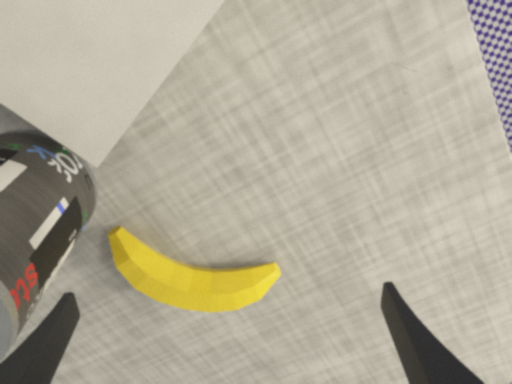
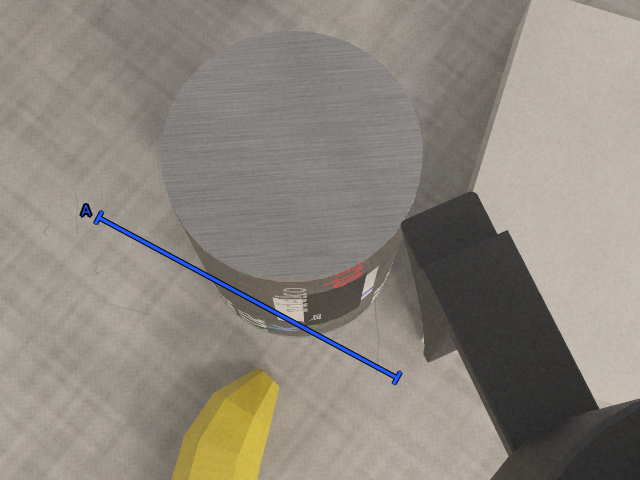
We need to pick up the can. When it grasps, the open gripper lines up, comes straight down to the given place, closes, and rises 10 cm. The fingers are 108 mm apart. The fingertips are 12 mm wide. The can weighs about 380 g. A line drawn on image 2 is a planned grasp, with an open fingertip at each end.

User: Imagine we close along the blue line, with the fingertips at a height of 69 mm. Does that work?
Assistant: No
